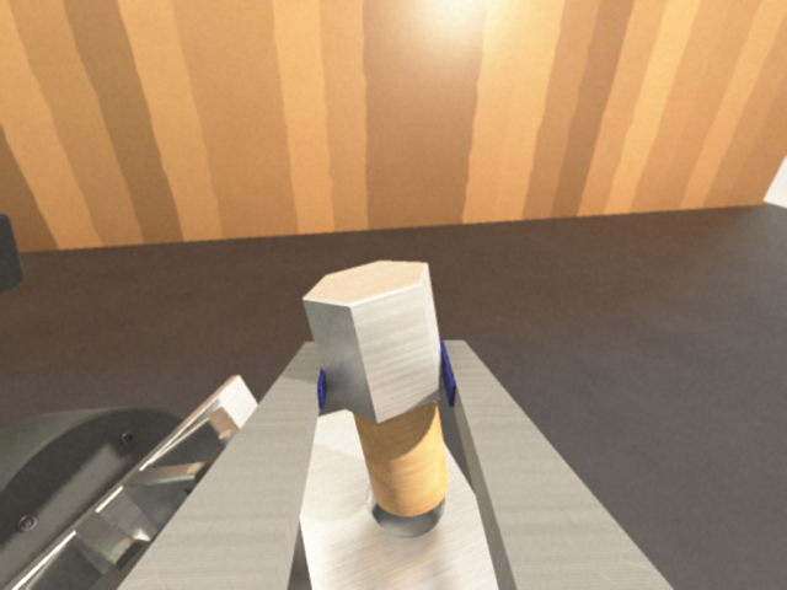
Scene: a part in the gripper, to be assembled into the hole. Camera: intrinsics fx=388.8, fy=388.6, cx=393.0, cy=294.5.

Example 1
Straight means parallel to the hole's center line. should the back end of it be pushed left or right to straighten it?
right
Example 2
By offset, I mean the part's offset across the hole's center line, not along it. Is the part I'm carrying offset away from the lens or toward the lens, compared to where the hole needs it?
It's offset toward the lens.
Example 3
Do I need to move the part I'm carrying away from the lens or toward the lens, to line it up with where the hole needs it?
I need to move it away from the lens.
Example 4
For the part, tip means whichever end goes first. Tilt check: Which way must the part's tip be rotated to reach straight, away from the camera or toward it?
The tip must be rotated 10° away from the camera.
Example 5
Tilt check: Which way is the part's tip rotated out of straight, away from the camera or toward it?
The tip is rotated 10° toward the camera.
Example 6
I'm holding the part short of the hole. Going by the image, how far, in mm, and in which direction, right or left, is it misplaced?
2 mm, right
